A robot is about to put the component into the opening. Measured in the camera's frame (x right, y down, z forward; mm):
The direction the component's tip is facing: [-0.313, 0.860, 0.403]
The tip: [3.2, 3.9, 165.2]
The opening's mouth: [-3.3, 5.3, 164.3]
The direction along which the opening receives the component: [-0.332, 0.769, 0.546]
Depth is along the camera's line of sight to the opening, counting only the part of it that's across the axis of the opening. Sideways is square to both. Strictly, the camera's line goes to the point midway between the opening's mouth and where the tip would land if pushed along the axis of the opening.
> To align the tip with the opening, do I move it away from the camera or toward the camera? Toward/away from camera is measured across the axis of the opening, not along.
Toward
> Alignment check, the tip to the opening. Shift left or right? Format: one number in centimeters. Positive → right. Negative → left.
-0.5
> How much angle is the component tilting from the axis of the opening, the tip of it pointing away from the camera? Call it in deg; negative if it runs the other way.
-9
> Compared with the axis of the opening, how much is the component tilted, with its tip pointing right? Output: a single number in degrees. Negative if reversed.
3
